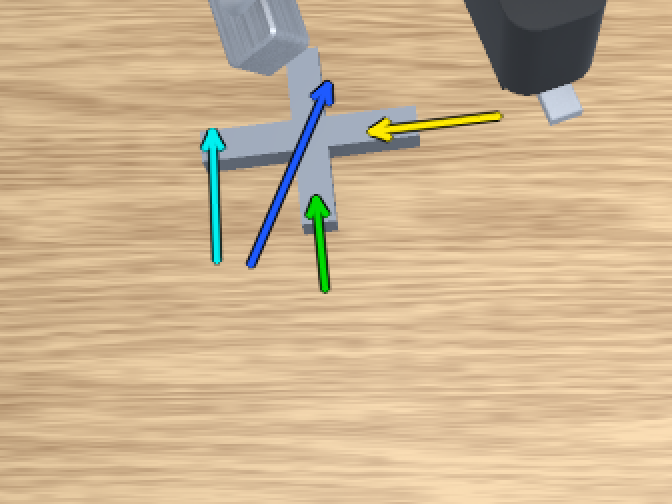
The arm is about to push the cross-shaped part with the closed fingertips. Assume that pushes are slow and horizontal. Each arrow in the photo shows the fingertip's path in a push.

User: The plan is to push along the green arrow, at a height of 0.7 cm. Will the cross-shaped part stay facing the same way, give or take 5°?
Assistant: Yes
